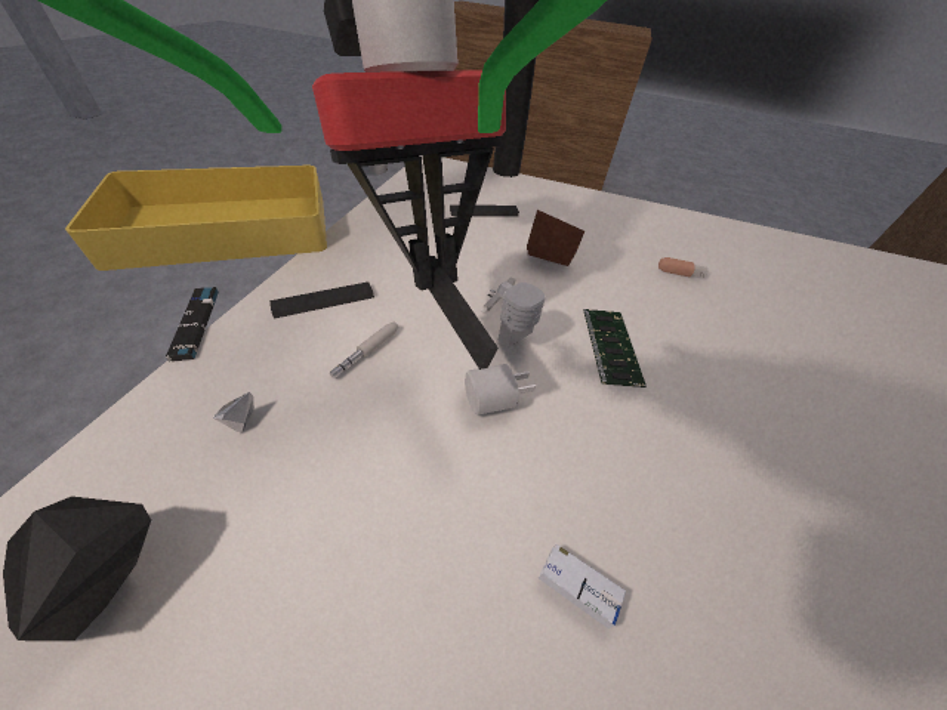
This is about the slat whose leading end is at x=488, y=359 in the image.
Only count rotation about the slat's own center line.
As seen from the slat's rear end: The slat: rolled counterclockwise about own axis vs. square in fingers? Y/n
Yes
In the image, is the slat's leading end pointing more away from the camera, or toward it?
Toward
